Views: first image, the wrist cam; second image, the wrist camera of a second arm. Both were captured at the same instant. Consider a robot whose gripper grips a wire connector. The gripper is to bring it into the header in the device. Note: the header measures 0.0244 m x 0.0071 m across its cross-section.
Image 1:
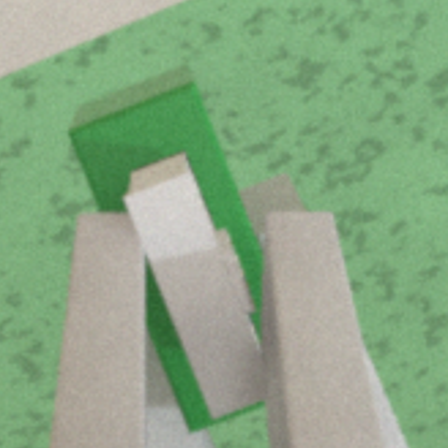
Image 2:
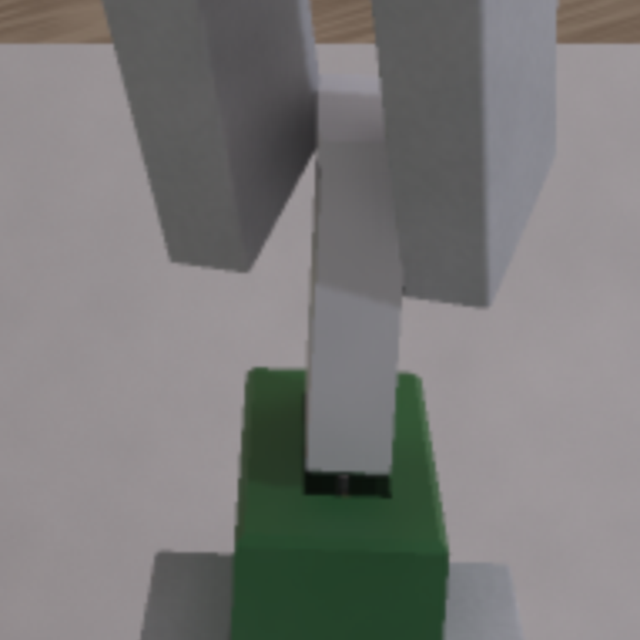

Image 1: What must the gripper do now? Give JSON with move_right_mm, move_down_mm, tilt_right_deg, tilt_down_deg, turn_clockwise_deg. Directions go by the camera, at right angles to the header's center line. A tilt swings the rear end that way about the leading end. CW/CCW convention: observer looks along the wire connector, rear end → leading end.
{"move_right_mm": 0.1, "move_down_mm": 0.2, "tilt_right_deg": 0, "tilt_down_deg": 0, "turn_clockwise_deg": 0}
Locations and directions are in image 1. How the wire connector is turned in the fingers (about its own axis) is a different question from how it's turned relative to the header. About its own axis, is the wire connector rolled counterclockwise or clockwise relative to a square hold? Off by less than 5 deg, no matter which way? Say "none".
counterclockwise
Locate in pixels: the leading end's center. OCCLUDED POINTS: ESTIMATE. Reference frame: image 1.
(193, 254)
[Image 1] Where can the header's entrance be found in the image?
(194, 253)
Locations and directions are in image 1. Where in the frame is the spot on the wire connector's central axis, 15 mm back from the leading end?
(197, 276)
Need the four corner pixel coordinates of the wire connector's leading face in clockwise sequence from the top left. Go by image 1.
(131, 172), (183, 152), (255, 334), (204, 354)
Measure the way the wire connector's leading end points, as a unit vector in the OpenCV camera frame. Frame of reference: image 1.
[0.03, -0.15, 0.99]
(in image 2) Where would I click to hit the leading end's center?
(345, 422)
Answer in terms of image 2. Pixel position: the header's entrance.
(344, 442)
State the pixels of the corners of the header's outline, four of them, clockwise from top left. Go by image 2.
(302, 392), (380, 395), (391, 498), (303, 494)
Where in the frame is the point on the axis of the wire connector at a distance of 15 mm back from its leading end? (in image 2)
(355, 250)
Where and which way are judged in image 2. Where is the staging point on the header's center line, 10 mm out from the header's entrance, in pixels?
(350, 329)
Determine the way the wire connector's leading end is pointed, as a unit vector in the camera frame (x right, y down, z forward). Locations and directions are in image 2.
[-0.03, 0.91, 0.41]
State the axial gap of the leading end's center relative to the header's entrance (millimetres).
1.7
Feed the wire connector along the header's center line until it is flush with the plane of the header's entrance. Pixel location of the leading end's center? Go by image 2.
(344, 441)
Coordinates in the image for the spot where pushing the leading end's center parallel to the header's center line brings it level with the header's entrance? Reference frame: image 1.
(193, 251)
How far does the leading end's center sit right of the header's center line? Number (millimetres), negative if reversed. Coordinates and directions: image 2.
0.0
